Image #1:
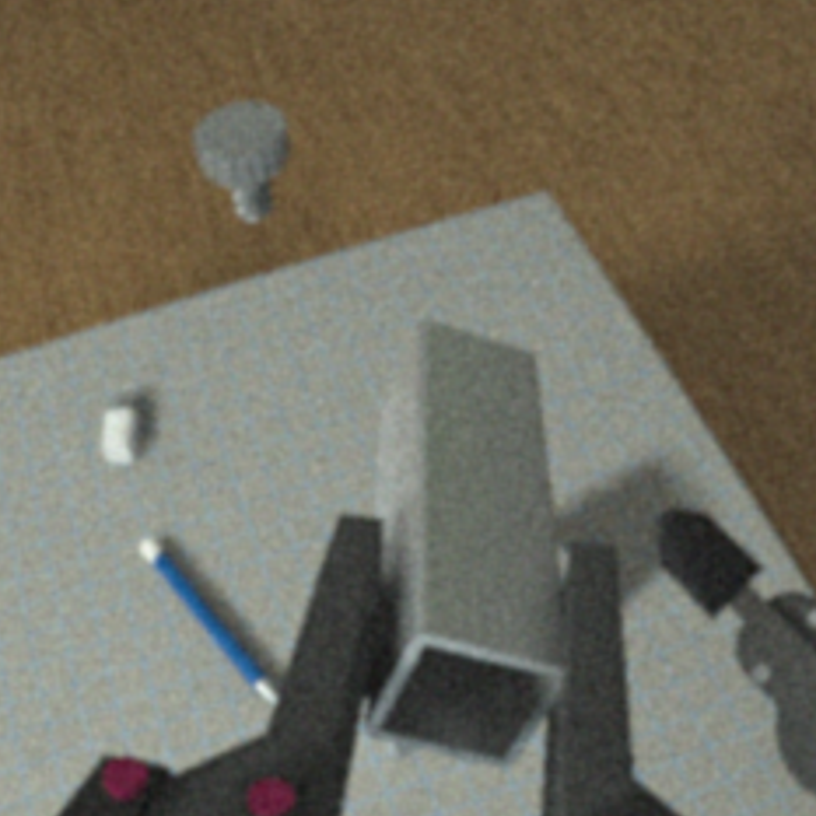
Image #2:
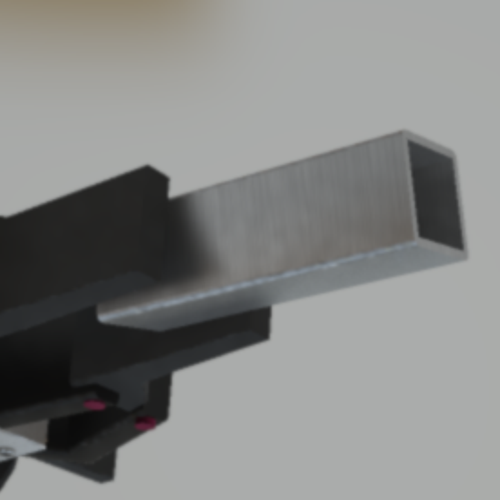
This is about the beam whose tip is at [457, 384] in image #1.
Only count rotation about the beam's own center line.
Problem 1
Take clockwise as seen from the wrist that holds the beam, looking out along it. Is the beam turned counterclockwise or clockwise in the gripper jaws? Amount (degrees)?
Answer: Clockwise, 17°

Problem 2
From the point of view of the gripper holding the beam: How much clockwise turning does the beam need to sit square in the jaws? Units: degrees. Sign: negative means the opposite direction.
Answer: -17

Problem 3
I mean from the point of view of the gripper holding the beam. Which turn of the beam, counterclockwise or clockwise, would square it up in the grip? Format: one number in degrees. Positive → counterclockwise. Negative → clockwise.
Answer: 17
